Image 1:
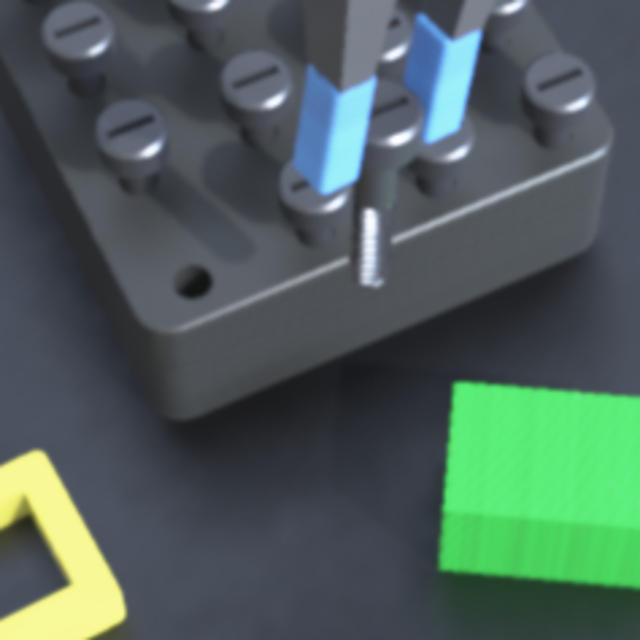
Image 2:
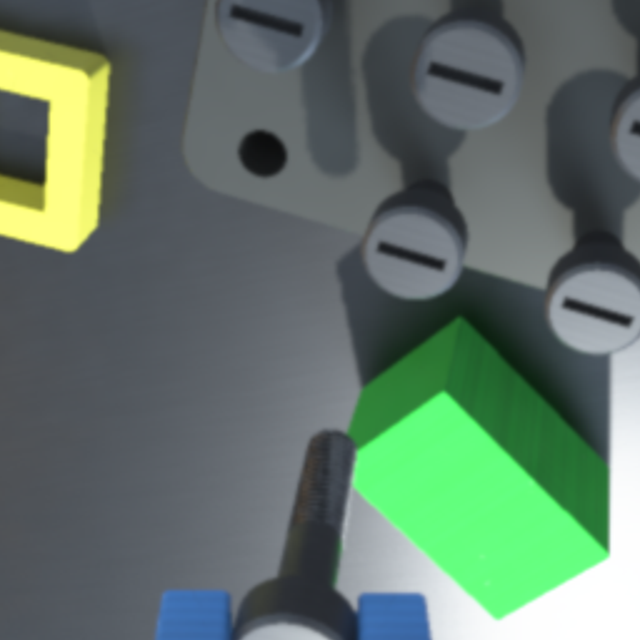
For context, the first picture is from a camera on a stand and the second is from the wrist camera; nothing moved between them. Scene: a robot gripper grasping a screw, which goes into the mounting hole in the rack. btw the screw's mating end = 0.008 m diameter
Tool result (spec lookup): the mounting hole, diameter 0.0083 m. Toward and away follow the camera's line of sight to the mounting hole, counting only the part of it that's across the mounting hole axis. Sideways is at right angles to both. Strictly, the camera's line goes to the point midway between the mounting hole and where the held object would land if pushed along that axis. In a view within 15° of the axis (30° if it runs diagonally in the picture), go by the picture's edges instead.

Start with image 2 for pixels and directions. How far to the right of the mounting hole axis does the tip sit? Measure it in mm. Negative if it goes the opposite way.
+30.4
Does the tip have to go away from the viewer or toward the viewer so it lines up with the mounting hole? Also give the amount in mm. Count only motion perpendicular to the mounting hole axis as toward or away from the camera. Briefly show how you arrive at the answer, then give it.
Image 2: tip at (332, 449), mounting hole at (262, 153)
Image 1: tip at (368, 271), mounting hole at (192, 282)
Let g be the gap along the axis, d the offset away from image 2's camera, and s the offset to the right in image 2
s ≈ 30.4 mm
In image 2 it looks 30.6 mm out along the axis: 0.44 g + 0.88 d - 0.16 s = 30.6
In image 1 it looks -1.8 mm out along the axis: 0.52 g - 0.85 d + 0.12 s = -1.8
Solving: g = 30.5 mm, d = 25.1 mm
Answer: toward, 25.1 mm
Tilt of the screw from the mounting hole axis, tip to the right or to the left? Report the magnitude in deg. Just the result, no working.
left, 4°
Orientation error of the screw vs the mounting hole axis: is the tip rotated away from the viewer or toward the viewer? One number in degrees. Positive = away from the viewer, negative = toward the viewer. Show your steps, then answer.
Tip at (332, 449)
30 mm back along its center line: (307, 575)
If it were straight, that would be at (286, 581)
The difference has a component of 14.0 px toward the viewer
At about 5.72 px/mm, that's 14.0 / 5.72 = 2.4 mm
Its back end leans asin(2.4 / 30) = 5° that way, so its tip points away from the viewer
Answer: +5
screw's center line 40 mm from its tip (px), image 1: (378, 136)
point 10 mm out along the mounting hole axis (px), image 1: (189, 256)
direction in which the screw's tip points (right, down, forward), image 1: [-0.04, 0.56, 0.83]
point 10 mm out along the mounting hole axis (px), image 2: (246, 176)
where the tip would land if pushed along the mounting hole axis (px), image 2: (367, 349)
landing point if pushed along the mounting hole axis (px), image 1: (367, 349)
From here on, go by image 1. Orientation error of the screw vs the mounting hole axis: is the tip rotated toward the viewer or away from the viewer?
toward
